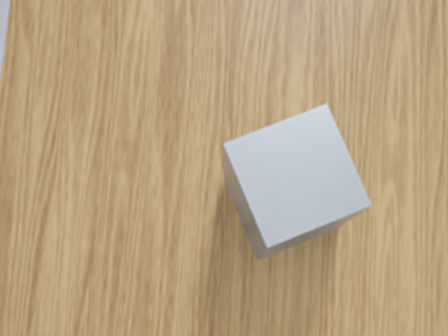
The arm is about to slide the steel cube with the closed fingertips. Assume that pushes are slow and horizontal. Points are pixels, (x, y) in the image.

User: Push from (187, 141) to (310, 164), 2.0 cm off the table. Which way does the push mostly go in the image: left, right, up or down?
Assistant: right

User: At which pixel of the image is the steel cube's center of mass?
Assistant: (288, 190)

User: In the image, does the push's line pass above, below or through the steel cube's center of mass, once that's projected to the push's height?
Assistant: Above it

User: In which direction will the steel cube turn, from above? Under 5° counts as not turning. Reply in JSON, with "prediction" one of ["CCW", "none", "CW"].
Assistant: {"prediction": "CW"}
